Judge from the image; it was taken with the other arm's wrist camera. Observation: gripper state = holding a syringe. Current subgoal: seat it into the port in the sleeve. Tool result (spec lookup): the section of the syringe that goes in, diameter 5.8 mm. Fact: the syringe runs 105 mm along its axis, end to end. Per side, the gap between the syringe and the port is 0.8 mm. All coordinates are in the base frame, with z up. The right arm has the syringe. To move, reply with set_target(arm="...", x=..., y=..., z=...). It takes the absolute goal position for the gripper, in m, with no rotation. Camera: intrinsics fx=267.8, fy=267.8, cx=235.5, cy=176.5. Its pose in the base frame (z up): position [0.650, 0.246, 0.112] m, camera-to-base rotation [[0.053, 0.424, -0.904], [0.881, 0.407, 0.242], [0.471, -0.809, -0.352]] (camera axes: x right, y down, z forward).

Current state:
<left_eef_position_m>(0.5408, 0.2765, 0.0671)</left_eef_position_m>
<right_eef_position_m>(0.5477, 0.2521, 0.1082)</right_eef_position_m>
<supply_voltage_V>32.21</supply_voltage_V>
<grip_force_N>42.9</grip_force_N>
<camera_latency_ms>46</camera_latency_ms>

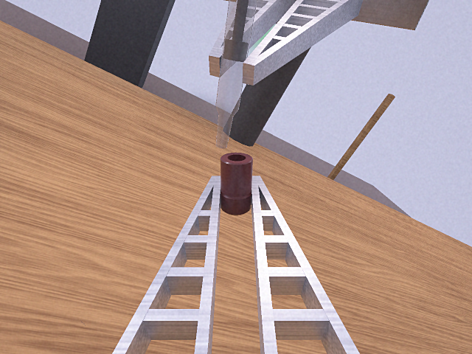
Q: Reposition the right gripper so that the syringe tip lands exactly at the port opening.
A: set_target(arm="right", x=0.5532, y=0.2589, z=0.1084)

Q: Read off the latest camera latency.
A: 46 ms
